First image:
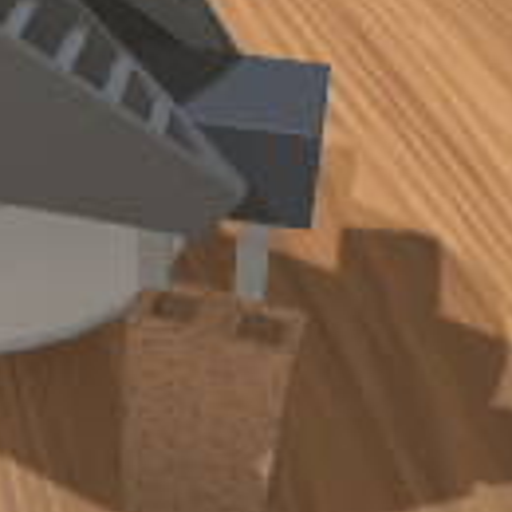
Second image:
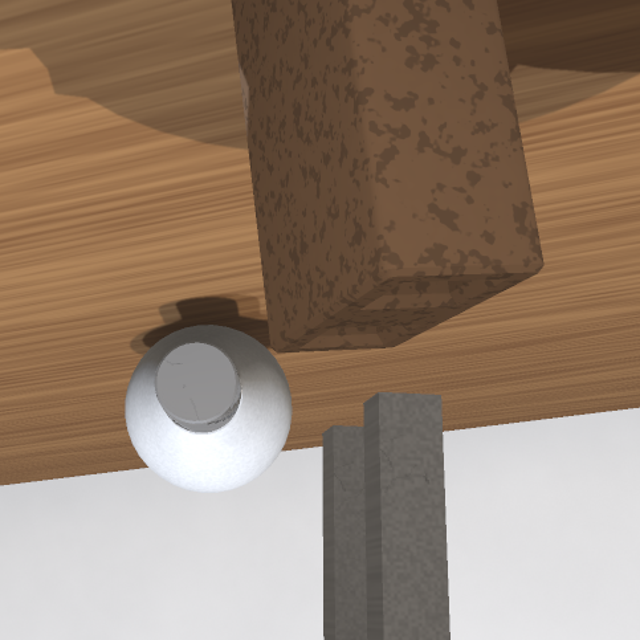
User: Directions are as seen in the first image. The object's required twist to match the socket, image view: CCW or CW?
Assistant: CW
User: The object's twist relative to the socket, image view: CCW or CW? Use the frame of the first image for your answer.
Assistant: CCW
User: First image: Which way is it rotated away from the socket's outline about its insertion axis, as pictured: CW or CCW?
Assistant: CCW
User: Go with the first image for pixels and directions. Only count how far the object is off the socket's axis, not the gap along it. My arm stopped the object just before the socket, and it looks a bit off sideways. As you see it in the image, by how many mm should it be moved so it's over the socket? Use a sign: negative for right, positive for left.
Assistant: -2.5 mm
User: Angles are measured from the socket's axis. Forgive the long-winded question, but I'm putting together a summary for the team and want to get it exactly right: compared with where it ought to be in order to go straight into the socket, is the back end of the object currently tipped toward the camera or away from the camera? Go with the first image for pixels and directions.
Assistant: Toward
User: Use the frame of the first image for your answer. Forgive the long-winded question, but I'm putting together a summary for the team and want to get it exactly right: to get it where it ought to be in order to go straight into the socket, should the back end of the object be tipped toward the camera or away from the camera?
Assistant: Away
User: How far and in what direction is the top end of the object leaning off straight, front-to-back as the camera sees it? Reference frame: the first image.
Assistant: 7° toward the camera
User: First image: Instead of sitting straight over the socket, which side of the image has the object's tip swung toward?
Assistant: Right
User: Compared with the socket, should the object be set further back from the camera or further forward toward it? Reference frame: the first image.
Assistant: Further back
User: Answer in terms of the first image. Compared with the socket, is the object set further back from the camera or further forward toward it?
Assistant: Further forward
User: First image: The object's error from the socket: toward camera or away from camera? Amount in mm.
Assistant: Toward camera, 2.5 mm.
